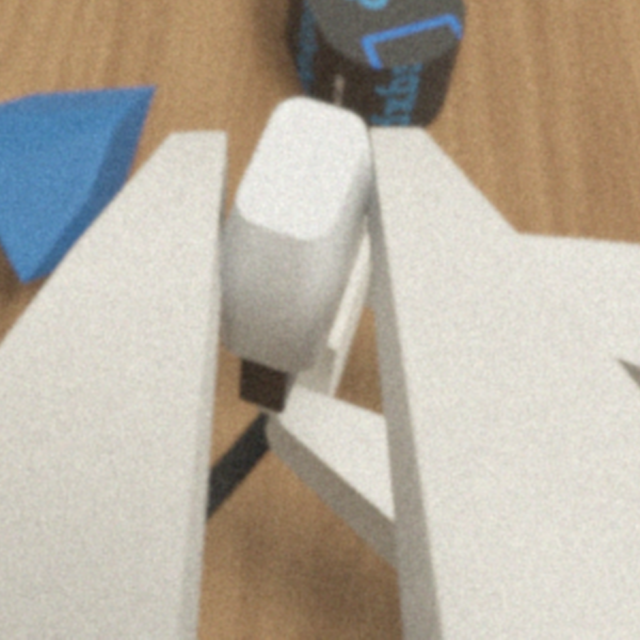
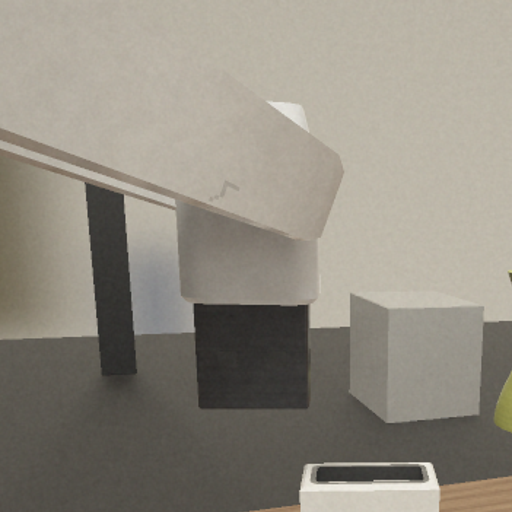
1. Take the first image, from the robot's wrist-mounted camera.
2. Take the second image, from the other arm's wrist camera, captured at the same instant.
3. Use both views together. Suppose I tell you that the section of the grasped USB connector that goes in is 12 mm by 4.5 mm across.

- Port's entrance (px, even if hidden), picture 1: (324, 266)
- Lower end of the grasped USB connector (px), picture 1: (283, 345)
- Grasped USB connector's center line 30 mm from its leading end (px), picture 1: (302, 178)
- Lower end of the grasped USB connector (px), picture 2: (256, 404)
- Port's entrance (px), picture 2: (369, 474)
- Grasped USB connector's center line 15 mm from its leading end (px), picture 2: (252, 271)
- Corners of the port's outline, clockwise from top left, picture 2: (317, 467), (420, 466), (424, 481), (315, 482)
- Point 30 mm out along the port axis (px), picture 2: (372, 213)
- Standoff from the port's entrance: 8 mm
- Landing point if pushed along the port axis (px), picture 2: (258, 474)
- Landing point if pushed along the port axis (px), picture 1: (279, 381)
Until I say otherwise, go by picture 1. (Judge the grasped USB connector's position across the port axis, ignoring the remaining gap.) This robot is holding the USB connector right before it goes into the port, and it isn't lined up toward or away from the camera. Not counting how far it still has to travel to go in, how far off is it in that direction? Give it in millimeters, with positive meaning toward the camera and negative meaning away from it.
+13 mm
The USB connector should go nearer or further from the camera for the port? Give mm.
Further, 13 mm.
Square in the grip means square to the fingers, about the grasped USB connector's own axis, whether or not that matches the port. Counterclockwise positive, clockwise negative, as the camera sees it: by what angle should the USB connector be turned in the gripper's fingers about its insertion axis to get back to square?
20°
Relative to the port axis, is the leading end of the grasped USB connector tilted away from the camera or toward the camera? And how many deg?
0 degrees
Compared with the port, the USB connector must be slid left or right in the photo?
Right
